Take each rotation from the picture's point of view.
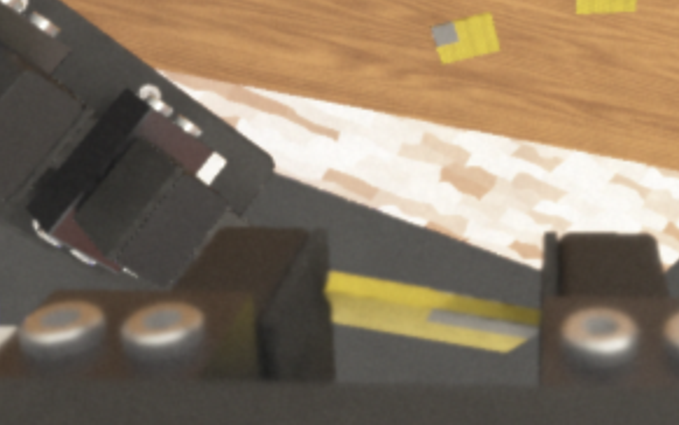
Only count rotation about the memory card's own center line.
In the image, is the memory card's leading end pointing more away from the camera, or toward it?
Away

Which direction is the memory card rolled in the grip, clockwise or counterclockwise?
Clockwise
